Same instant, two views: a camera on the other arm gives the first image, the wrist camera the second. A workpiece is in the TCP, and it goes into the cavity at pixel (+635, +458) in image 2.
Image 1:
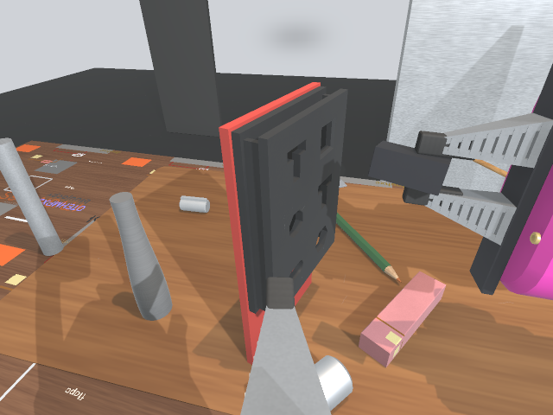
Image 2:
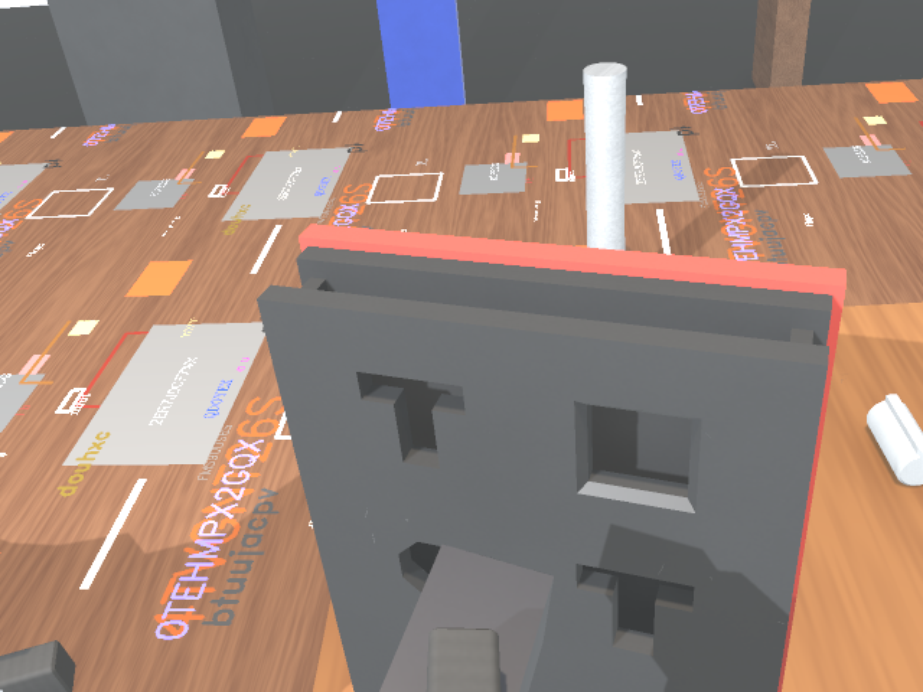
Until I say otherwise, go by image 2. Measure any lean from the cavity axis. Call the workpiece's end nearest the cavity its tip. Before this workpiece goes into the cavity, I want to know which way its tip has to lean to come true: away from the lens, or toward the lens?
Away from the lens
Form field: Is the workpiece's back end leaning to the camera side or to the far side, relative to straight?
The back end leans 3° to the far side.
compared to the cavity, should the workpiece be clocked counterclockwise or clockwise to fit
counterclockwise
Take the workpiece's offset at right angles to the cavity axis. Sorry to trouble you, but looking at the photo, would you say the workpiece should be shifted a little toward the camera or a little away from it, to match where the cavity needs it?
toward
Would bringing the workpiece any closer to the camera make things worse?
No
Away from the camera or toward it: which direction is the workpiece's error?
Away from the camera.
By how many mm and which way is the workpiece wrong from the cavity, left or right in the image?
12.2 mm left
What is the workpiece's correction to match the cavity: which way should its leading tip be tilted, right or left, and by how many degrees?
Right, 2 degrees
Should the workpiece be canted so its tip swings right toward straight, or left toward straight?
Right
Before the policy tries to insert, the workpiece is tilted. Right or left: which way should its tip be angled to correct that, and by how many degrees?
Right, 2 degrees
